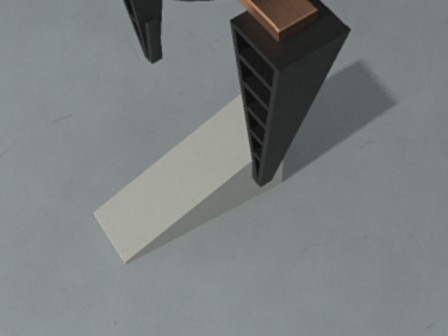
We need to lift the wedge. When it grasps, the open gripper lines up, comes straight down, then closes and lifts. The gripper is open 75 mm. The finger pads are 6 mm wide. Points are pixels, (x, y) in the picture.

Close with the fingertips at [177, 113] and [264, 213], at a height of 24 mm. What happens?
It's held firmly, and lifts cleanly.
